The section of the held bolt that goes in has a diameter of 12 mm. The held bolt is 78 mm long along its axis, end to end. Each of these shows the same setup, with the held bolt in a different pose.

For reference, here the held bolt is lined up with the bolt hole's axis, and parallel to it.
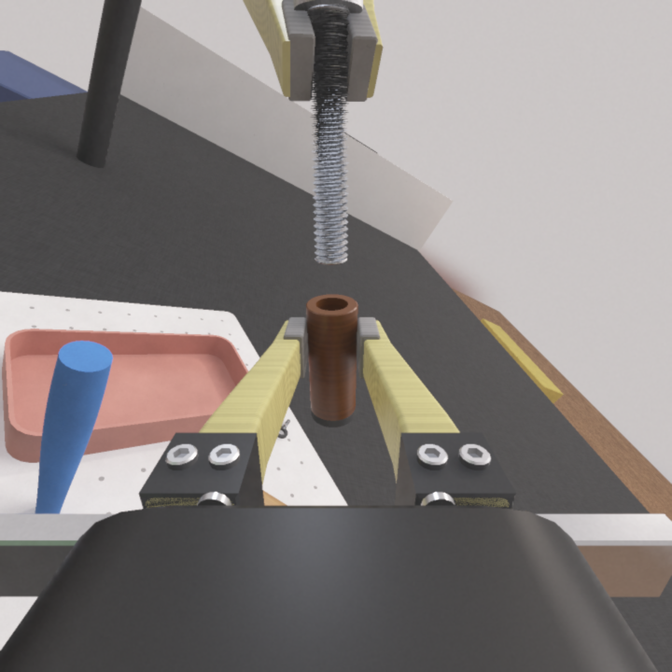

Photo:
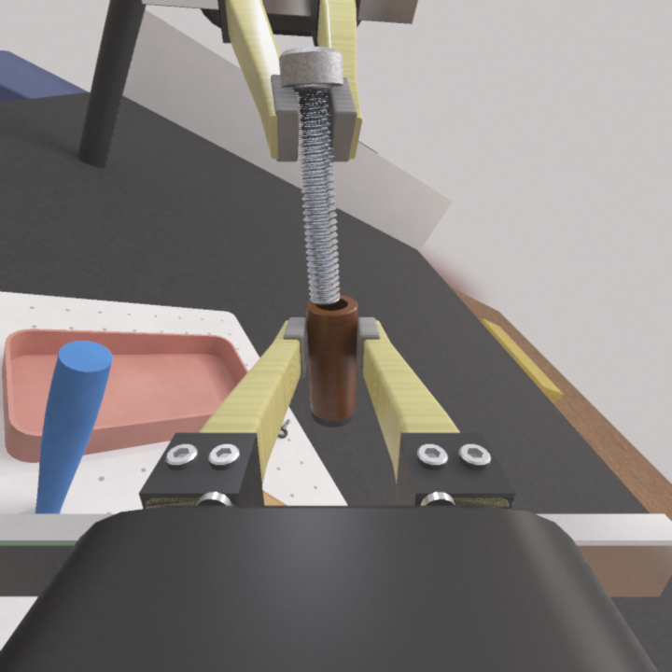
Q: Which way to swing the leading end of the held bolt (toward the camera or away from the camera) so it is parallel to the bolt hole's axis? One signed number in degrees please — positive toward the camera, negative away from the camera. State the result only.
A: 0.4

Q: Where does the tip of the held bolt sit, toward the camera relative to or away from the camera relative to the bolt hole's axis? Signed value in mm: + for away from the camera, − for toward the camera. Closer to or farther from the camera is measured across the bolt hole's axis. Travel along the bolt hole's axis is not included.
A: 3.5

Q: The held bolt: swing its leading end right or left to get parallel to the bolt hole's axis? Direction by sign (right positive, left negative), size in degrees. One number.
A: -2.0

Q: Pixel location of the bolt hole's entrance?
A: (331, 303)

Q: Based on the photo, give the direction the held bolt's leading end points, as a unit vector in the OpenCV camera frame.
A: [0.04, 0.87, 0.49]

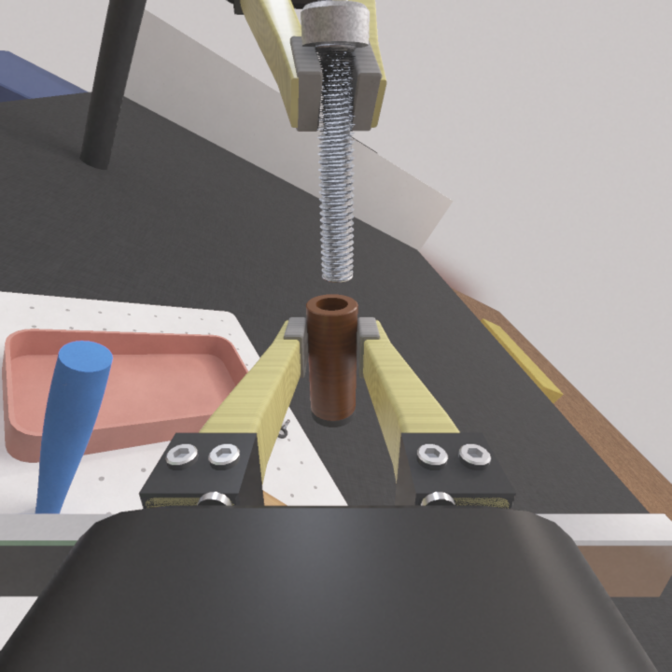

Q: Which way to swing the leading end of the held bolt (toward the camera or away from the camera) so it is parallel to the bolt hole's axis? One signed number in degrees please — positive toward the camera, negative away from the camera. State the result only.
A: 3.6

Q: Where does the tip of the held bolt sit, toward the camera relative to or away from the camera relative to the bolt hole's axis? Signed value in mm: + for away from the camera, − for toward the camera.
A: 3.6

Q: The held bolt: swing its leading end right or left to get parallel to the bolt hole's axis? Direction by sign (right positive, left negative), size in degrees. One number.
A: -0.3

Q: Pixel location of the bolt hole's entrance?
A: (331, 303)

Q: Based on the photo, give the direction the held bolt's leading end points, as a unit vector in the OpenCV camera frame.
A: [0.01, 0.84, 0.54]

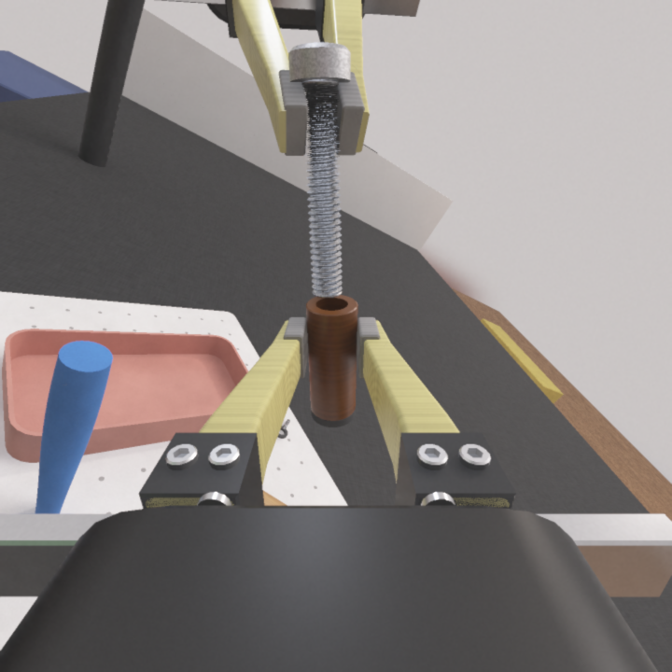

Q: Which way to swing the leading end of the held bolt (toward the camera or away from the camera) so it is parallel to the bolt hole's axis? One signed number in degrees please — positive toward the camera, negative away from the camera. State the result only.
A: -0.9

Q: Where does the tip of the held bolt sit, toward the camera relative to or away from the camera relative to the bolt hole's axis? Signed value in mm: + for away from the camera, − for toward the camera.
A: 6.3

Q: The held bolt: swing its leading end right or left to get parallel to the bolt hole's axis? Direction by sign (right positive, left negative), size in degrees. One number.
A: -0.8

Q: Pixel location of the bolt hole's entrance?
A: (331, 303)

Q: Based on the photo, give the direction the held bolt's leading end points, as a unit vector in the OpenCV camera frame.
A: [0.02, 0.88, 0.47]

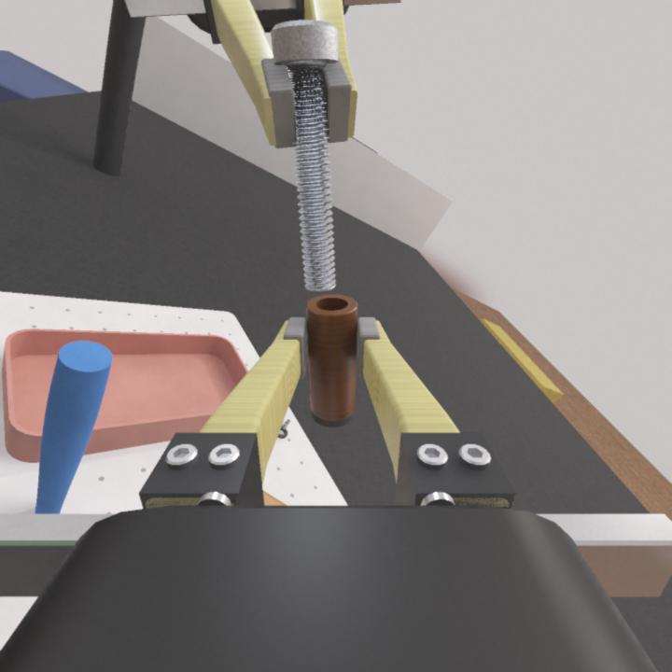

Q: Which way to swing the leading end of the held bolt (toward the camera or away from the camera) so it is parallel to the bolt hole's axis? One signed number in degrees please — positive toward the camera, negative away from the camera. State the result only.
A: 2.2

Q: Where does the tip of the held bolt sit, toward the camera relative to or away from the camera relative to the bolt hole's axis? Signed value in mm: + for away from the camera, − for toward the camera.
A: 3.5

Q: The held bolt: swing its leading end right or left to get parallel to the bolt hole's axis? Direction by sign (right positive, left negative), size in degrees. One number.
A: -1.9

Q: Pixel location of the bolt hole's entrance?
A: (331, 303)

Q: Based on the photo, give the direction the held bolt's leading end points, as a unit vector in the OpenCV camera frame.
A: [0.04, 0.86, 0.52]

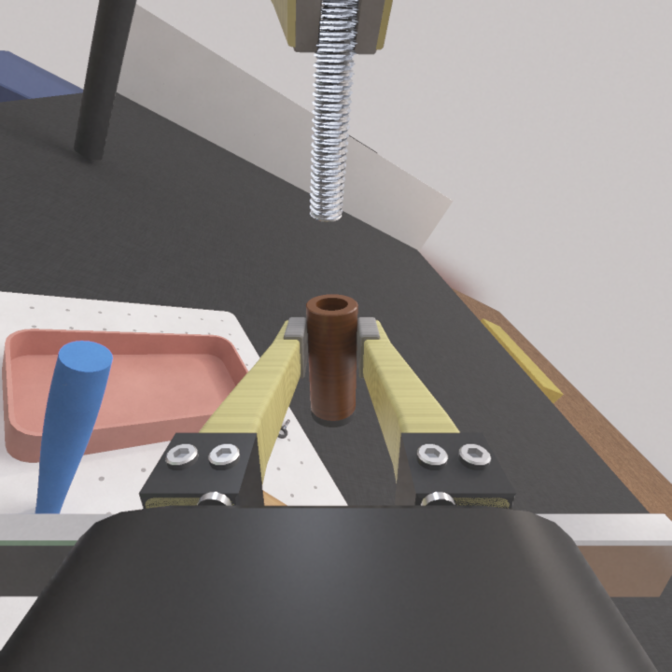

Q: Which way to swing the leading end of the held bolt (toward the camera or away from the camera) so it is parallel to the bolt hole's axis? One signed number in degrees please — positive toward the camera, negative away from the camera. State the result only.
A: 15.1

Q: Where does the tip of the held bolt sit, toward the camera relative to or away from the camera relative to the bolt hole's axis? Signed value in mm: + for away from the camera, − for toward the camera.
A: 10.1

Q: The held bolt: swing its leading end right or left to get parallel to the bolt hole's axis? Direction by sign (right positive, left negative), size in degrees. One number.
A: 4.1

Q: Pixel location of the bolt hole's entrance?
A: (331, 303)

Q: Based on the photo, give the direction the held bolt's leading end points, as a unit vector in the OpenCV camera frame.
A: [-0.07, 0.72, 0.69]

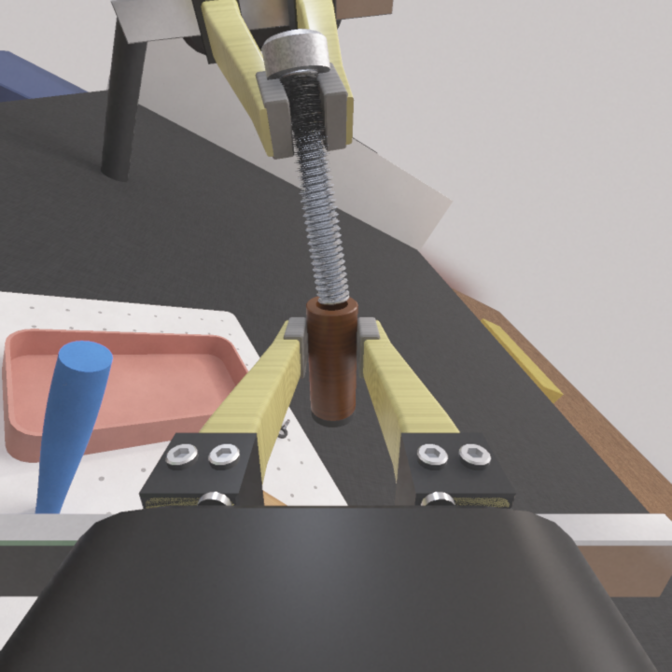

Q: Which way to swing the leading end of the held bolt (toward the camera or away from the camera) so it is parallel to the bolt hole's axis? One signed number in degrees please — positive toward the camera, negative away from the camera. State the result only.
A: -3.8

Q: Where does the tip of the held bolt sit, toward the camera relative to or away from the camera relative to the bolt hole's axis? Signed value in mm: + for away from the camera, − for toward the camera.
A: -4.3

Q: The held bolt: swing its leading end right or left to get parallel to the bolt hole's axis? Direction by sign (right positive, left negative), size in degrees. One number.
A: -8.0

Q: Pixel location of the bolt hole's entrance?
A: (331, 303)

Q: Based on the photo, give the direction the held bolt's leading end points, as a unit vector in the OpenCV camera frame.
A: [0.14, 0.90, 0.42]

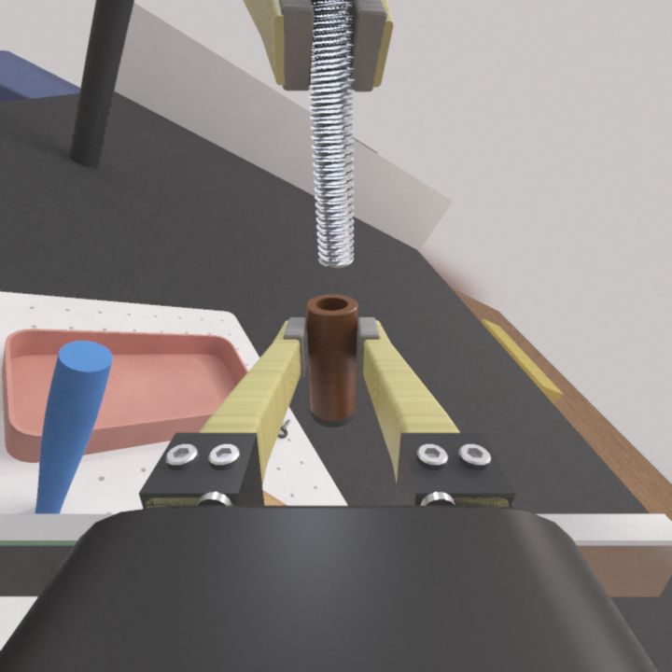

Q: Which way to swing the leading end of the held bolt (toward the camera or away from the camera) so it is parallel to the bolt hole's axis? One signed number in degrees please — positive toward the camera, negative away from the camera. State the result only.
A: 10.7

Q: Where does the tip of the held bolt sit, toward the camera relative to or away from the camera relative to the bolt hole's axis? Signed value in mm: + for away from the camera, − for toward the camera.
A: -8.4

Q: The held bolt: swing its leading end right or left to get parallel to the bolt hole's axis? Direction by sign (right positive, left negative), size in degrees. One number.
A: -1.2

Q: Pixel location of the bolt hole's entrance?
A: (331, 303)

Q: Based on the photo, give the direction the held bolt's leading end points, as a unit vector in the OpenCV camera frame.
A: [0.03, 0.77, 0.64]
